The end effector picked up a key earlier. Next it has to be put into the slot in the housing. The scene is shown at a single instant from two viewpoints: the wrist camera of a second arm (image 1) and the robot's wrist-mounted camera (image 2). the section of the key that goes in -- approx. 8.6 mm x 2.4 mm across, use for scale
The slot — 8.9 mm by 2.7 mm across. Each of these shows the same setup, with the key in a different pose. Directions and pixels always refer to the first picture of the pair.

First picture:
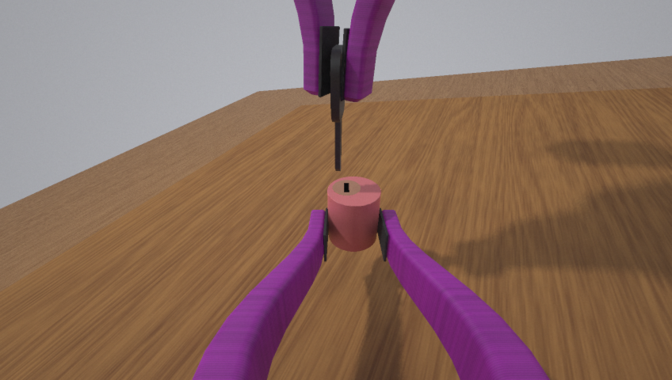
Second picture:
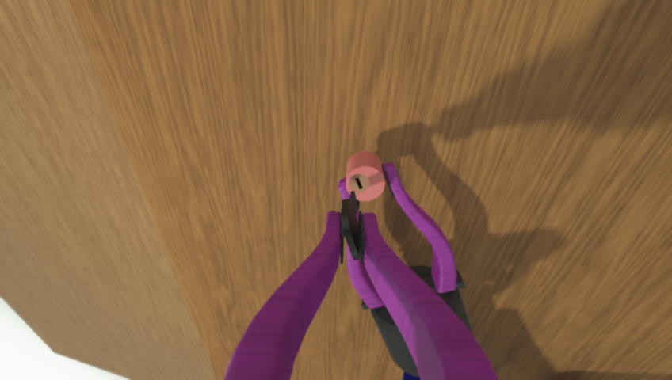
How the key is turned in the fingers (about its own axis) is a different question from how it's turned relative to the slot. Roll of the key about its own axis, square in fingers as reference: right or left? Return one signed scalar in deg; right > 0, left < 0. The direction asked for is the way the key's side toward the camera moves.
+19
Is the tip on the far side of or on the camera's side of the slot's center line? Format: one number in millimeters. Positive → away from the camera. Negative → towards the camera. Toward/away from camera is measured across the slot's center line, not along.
0
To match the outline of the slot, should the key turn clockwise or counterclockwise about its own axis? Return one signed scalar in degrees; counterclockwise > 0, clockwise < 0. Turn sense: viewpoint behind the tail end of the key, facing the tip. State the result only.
+6
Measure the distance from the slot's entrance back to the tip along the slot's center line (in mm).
10 mm

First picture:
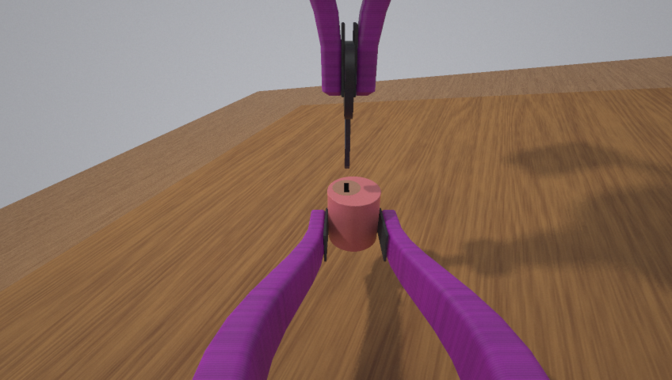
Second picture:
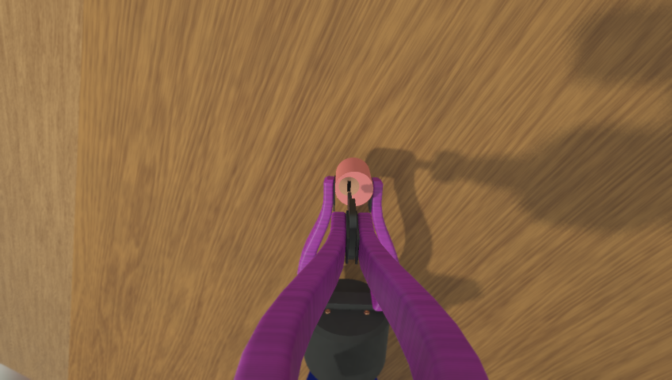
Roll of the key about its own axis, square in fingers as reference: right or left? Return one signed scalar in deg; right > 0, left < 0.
0
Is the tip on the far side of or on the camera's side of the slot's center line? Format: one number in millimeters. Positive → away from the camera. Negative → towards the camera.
0
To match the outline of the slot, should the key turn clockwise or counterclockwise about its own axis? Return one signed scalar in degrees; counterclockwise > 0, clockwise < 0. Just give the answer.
0
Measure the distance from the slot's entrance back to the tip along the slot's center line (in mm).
12 mm

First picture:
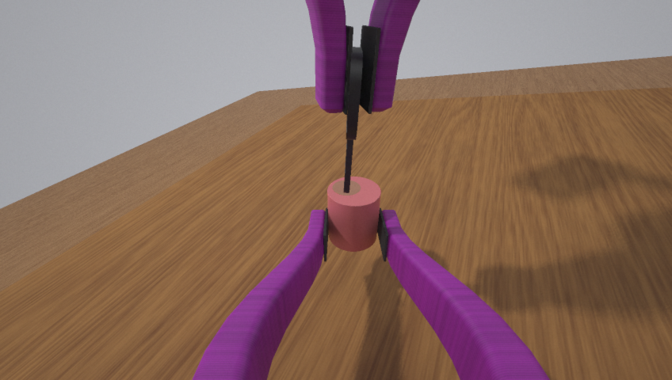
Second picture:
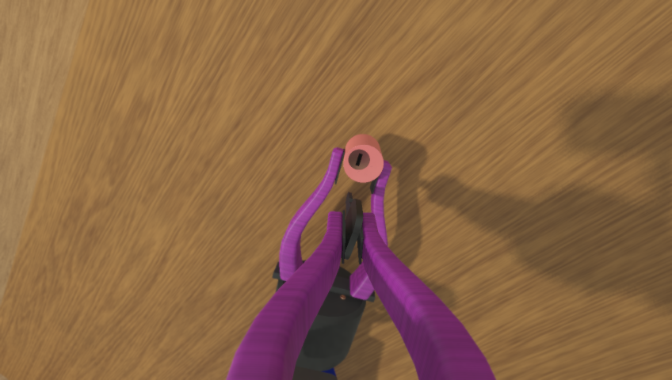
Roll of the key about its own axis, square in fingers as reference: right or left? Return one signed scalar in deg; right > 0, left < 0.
-15
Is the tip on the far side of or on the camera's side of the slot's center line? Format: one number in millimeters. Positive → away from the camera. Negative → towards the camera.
-21
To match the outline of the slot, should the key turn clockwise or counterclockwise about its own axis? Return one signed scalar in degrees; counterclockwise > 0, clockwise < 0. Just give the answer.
+2
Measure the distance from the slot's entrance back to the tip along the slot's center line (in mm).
12 mm

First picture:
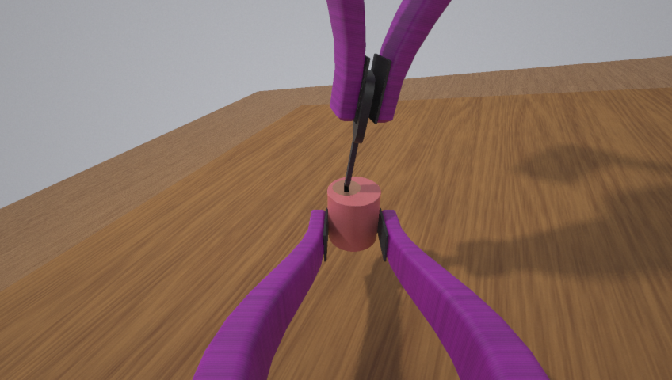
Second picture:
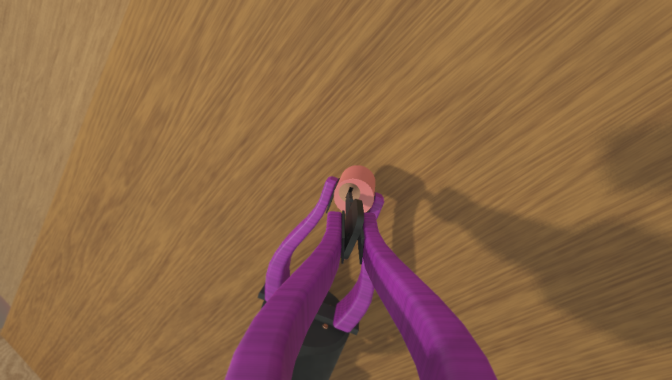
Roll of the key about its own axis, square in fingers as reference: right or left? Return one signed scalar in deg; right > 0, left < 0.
-17
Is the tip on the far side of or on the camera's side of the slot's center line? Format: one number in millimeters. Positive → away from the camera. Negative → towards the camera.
0
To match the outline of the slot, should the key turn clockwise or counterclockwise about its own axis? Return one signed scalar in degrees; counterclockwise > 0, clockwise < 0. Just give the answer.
+1
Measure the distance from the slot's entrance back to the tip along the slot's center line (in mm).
2 mm
